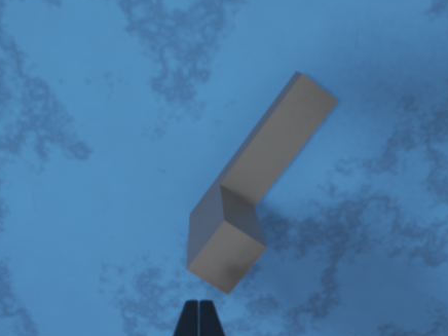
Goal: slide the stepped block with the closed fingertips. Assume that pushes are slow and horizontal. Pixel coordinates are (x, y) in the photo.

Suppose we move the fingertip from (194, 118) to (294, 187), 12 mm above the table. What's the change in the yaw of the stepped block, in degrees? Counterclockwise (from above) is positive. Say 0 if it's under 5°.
-48

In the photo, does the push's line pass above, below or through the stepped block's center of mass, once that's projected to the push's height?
Above it

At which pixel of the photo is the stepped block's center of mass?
(242, 194)

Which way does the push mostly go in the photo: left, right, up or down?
right
